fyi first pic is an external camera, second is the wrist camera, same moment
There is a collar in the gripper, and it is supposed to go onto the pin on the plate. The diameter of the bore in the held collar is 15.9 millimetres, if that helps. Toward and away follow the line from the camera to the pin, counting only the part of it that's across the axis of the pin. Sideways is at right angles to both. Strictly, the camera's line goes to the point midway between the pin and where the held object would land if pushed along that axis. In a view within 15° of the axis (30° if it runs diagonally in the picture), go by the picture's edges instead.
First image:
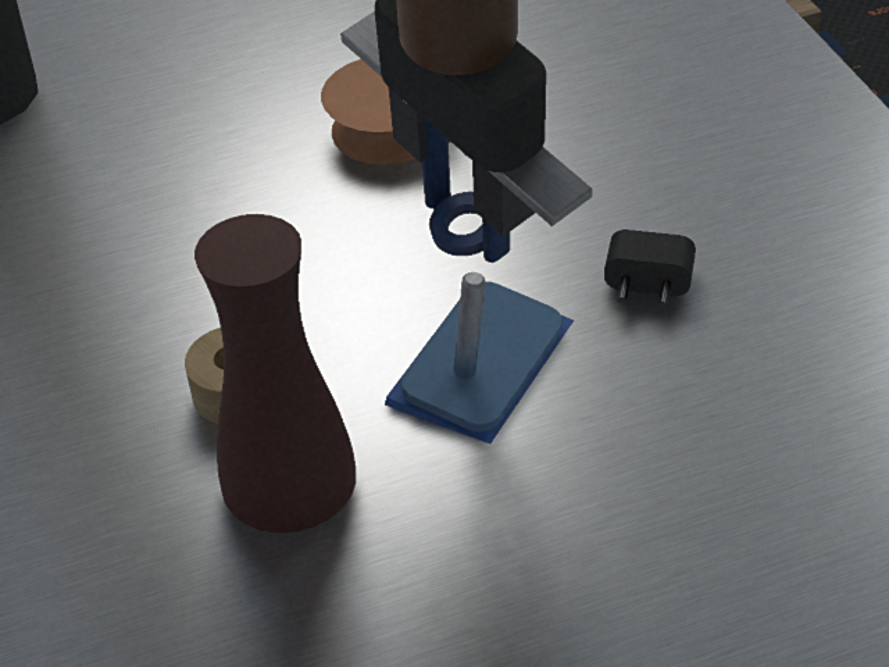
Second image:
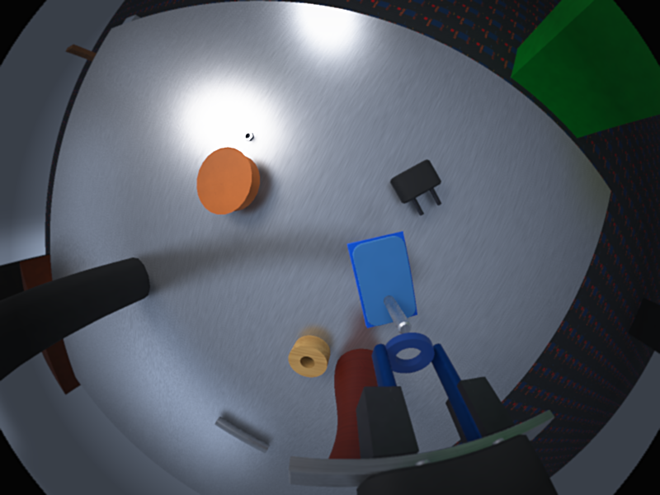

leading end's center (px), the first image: (467, 228)
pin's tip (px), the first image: (473, 278)
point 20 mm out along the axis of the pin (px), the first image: (477, 244)
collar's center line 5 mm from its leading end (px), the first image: (465, 220)
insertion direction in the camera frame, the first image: [-0.06, 0.67, 0.74]
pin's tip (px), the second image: (405, 328)
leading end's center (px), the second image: (408, 350)
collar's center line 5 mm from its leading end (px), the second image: (408, 356)
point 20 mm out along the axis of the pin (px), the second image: (413, 343)
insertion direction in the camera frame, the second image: [0.04, -0.12, 0.99]
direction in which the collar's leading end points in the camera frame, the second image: [0.17, -0.35, 0.92]
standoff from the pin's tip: 26.3 mm
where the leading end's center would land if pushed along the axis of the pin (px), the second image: (398, 330)
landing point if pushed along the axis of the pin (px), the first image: (463, 273)
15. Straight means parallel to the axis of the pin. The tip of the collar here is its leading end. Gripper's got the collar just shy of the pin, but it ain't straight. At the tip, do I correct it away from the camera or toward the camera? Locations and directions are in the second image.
Away
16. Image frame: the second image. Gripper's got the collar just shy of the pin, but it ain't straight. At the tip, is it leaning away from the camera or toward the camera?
Toward
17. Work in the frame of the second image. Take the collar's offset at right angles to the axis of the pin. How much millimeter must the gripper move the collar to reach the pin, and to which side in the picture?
4.9 mm to the right
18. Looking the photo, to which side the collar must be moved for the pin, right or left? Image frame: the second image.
Right
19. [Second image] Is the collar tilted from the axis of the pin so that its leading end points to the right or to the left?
right
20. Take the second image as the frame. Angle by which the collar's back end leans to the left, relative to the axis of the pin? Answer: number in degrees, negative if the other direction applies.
+13
